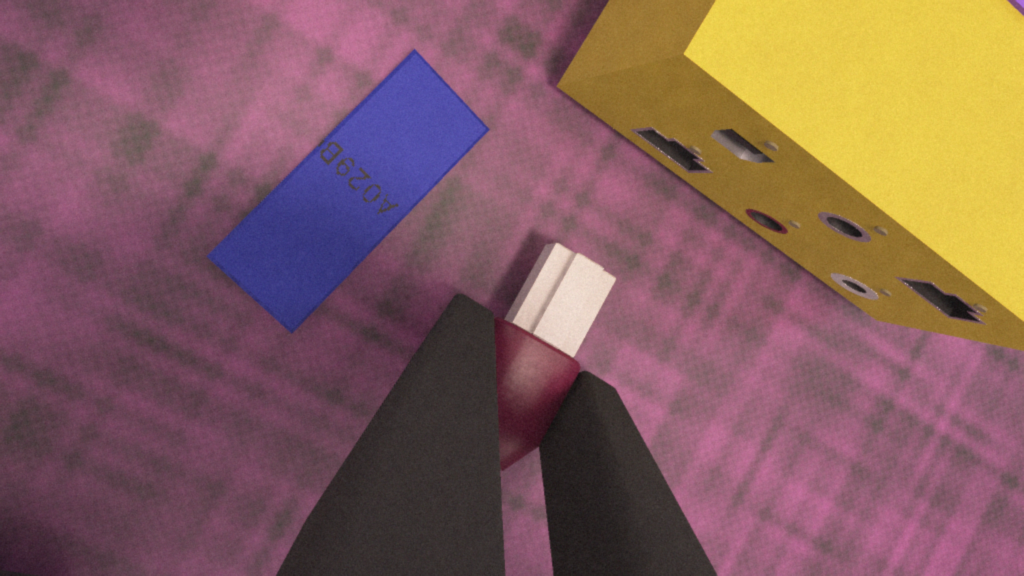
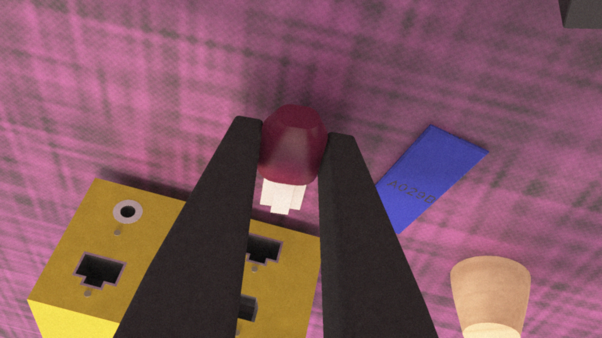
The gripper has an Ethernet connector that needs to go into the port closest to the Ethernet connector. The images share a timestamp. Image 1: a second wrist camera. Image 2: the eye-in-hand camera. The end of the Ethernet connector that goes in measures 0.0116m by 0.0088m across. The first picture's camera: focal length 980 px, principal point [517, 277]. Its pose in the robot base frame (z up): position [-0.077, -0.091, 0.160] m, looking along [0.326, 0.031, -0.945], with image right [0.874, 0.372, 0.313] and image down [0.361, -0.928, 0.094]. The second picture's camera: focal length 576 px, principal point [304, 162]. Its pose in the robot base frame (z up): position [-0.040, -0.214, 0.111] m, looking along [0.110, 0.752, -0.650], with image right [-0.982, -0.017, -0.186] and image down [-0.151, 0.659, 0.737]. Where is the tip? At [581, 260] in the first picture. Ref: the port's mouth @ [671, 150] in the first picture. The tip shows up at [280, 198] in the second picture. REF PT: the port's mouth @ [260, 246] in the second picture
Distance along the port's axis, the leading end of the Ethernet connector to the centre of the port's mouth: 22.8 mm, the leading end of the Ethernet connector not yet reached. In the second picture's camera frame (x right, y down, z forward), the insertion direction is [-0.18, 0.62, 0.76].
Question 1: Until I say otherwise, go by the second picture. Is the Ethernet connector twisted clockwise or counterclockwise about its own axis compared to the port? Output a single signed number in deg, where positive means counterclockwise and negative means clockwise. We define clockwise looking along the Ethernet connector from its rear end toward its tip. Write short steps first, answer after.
Across its tip, its midline runs from [261, 195] to [300, 200]
Matched to the port, that would run from [261, 193] to [300, 203]
So it's rolled about 7° counterclockwise
Final answer: 7

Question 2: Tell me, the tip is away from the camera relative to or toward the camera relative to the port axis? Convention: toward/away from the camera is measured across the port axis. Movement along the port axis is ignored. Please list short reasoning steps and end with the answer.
The second picture: tip at [280, 198], port at [260, 246]
The first picture: tip at [581, 260], port at [671, 150]
Let g be the gap along the axis, d the offset away from the second picture's camera, and s the offset to the right in the second picture
s ≈ 2.2 mm
In the second picture it looks 15.1 mm out along the axis: 0.52 g + 0.85 d - 0.01 s = 15.1
In the first picture it looks 22.7 mm out along the axis: 0.96 g + 0.25 d - 0.1 s = 22.7
Solving: g = 22.9 mm, d = 3.8 mm
Final answer: away

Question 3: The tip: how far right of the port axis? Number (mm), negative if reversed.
2.2

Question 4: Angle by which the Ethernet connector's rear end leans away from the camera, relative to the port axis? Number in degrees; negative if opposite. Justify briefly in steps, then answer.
If it were straight, the Ethernet connector would be seen about 37° from end-on
It's seen about 34° from end-on
Its rear end leans 37 - 34 = 3° toward the camera, so its tip points away from the camera
Final answer: -3

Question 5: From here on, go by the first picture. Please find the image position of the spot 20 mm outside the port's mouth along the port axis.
[609, 254]

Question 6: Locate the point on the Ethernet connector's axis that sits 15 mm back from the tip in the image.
[537, 340]

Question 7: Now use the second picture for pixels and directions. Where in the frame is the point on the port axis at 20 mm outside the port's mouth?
[269, 211]

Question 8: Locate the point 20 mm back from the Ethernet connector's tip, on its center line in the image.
[289, 156]

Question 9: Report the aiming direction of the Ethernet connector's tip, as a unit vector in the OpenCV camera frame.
[-0.15, 0.60, 0.78]

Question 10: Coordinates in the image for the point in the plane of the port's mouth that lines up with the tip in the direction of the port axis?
[270, 238]

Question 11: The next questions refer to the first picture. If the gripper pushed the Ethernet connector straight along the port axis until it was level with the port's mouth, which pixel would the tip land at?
[650, 144]

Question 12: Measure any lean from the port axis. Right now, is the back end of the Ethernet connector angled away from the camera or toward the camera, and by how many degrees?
Toward the camera, 2 degrees
